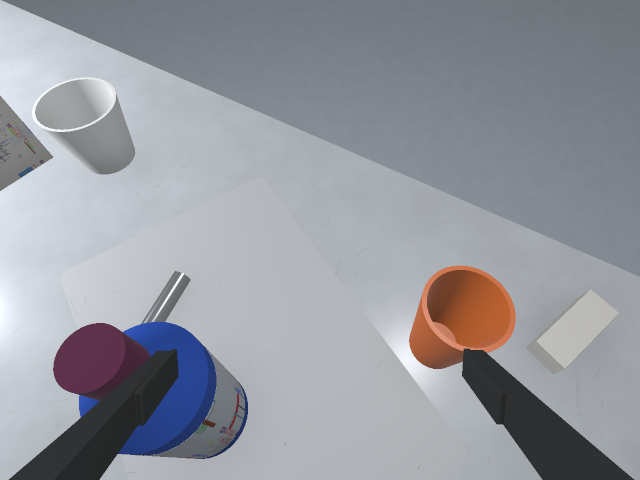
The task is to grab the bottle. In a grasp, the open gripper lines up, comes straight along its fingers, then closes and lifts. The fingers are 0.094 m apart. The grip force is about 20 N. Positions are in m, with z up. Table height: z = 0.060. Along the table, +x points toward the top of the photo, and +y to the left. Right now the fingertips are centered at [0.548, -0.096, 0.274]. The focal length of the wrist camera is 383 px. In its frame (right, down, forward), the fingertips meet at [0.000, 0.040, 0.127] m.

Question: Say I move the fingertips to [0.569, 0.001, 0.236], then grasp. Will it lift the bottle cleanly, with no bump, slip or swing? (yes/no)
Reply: yes

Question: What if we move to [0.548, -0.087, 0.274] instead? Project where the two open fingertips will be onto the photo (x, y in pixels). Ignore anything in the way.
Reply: [151, 362] and [435, 361]

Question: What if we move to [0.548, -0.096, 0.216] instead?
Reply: [218, 391] and [422, 391]

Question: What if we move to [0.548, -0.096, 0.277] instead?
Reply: [175, 360] and [464, 359]

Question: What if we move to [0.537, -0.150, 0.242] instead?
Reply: [340, 411] and [582, 410]

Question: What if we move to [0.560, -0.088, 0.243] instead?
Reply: [188, 350] and [414, 349]

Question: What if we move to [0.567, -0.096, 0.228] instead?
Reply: [219, 343] and [423, 343]

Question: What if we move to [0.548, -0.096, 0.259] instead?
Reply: [191, 371] and [449, 371]

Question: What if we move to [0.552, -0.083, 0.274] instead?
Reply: [142, 351] and [421, 350]
